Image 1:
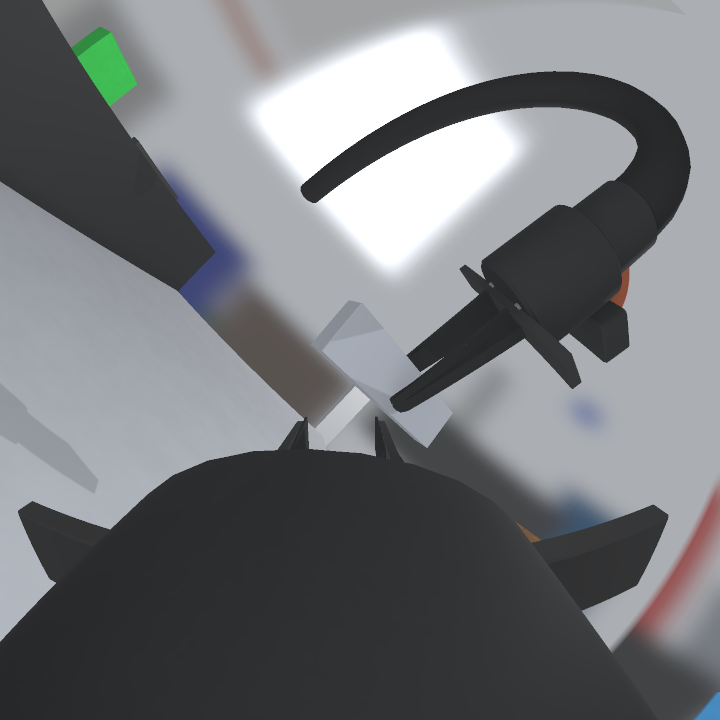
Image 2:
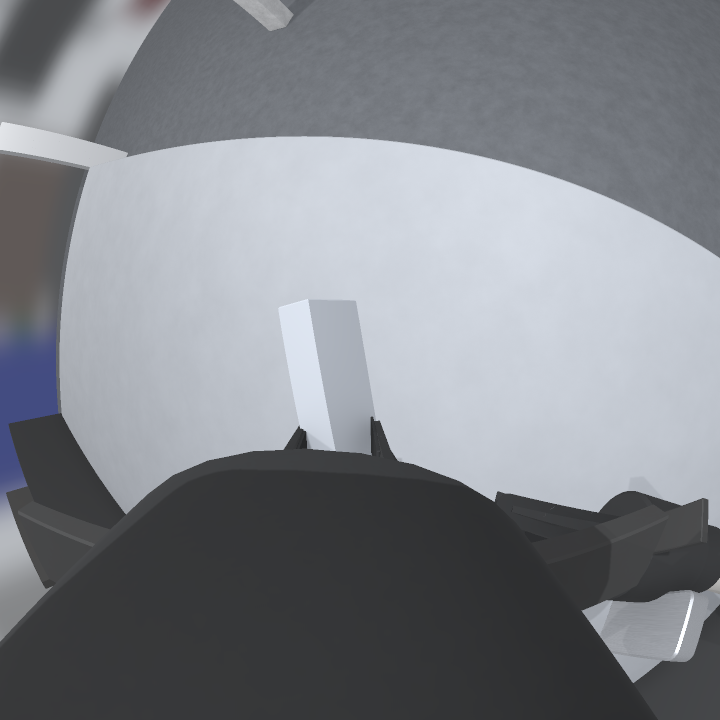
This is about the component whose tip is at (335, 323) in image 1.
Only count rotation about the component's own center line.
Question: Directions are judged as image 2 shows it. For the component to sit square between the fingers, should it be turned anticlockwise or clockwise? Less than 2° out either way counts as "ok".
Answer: Anticlockwise
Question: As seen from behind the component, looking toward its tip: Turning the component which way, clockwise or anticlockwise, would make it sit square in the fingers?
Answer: Anticlockwise
